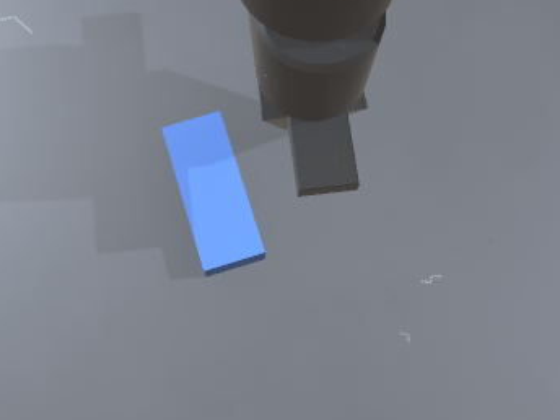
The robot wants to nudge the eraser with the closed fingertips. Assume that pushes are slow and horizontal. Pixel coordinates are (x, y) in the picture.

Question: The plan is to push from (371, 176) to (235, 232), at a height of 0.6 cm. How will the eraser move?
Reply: It slides, and turns clockwise by about 25° (seen from above).
